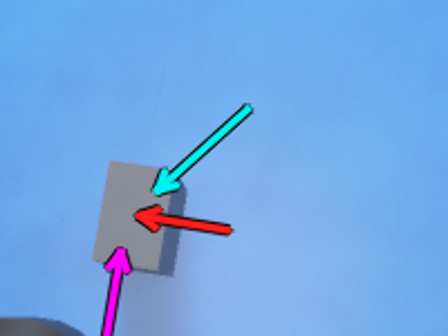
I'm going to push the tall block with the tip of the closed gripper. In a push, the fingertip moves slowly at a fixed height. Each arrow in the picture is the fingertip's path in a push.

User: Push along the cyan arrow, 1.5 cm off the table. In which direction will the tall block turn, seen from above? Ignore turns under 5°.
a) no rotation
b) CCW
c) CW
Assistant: b
